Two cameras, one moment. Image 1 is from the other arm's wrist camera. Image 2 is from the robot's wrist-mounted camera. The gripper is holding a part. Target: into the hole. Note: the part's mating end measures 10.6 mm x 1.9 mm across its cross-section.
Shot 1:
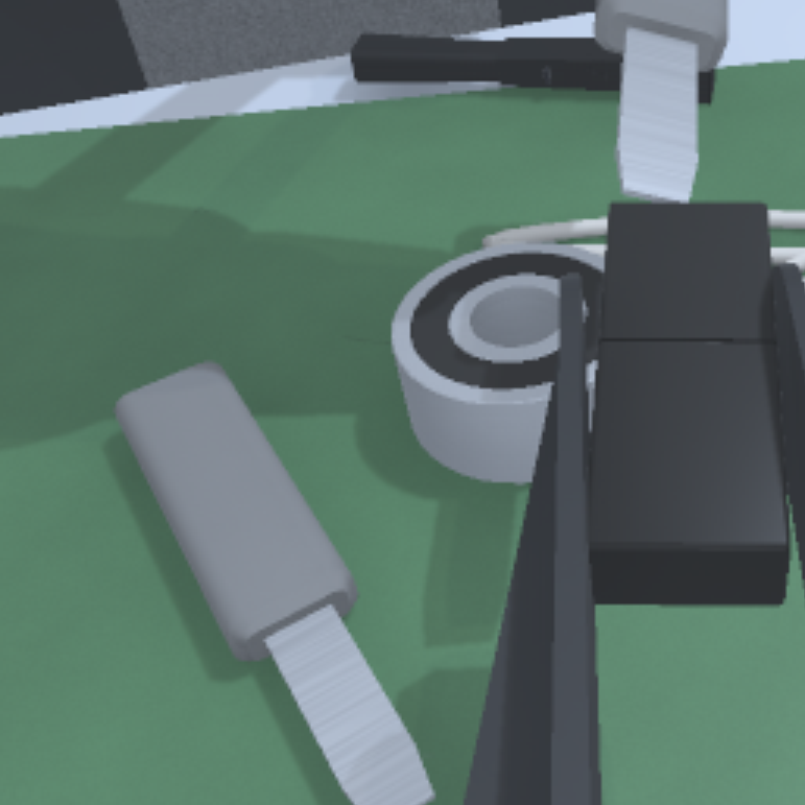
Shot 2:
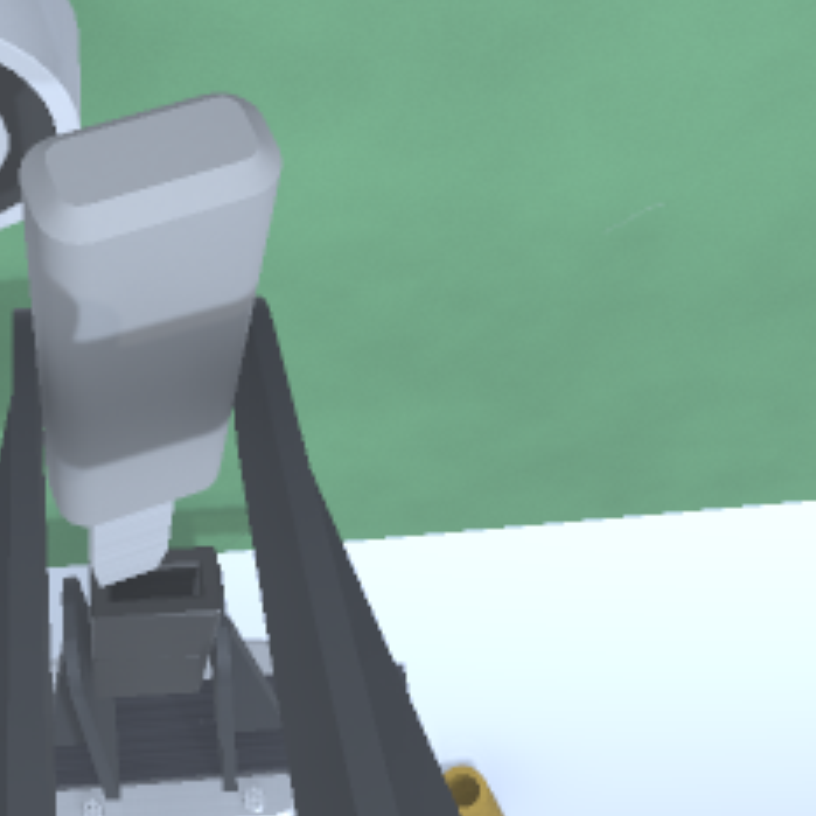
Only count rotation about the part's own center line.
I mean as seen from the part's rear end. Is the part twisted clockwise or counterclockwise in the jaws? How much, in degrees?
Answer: 16° counterclockwise

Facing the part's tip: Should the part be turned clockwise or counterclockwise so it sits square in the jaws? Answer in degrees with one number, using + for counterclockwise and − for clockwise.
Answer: 16

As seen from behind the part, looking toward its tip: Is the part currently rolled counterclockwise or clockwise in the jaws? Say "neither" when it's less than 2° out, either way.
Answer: Counterclockwise

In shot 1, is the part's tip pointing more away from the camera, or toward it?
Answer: Toward
